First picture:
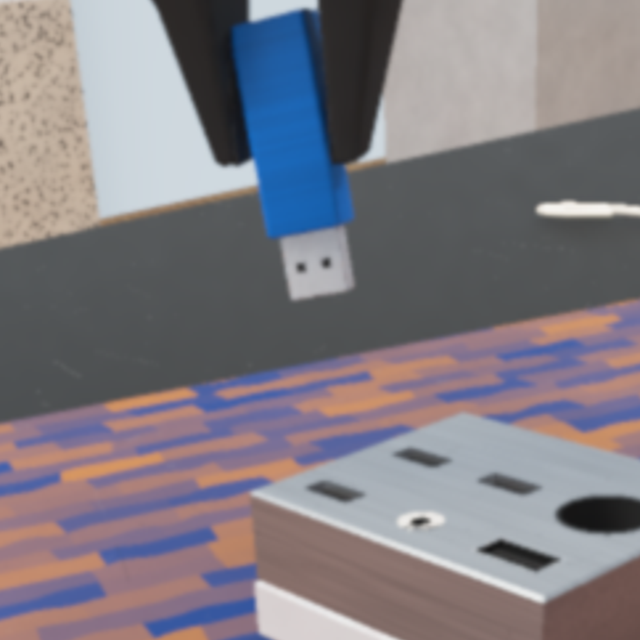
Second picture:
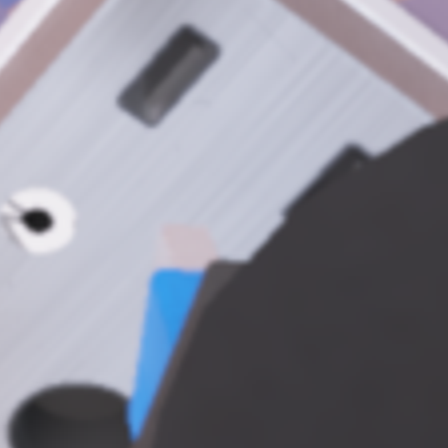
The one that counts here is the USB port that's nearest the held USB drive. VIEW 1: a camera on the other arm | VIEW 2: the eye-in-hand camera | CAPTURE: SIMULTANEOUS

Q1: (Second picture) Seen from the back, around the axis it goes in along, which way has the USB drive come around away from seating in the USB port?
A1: Counterclockwise

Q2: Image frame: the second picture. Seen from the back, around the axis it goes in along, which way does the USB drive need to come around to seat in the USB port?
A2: Clockwise

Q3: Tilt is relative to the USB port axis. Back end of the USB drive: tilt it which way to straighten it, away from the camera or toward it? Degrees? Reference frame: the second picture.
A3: Away from the camera, 8°

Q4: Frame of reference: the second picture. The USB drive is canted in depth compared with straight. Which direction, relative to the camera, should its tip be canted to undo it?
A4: Toward the camera

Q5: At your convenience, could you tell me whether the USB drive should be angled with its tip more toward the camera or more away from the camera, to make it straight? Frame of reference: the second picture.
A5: Toward

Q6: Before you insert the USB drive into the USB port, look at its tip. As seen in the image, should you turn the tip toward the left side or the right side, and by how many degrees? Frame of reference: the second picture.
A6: The right side, 8 degrees

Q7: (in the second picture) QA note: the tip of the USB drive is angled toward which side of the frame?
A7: Left

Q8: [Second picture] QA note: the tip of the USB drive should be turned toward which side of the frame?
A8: Right
